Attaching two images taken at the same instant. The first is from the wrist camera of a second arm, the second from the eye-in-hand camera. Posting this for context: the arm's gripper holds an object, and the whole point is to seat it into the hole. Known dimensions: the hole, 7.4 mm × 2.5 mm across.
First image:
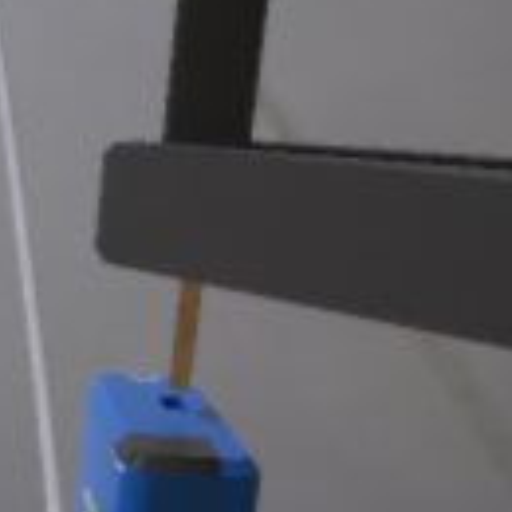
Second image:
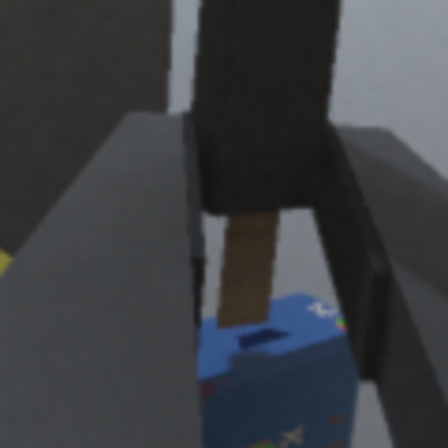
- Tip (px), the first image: [179, 385]
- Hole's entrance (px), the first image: [172, 403]
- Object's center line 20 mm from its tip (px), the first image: [205, 163]
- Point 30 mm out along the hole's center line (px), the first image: [210, 73]
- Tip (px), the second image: [238, 322]
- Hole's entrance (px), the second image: [260, 337]
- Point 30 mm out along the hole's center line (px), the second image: [288, 68]
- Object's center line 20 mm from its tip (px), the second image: [256, 143]
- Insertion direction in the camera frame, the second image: [-0.05, 0.95, 0.31]
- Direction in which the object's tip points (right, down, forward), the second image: [-0.05, 0.95, 0.31]
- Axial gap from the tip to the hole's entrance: 2.5 mm
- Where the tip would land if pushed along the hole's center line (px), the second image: [236, 343]
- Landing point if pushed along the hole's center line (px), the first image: [176, 411]

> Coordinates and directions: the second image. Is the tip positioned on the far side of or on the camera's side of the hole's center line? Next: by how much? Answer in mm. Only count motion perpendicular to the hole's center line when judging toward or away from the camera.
2.0 mm to the camera's side

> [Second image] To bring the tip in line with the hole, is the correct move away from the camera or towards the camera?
Away

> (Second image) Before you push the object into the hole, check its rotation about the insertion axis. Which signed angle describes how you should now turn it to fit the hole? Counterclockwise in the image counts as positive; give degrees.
+13°

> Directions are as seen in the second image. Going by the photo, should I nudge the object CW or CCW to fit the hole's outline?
Nudge it 13° CCW.
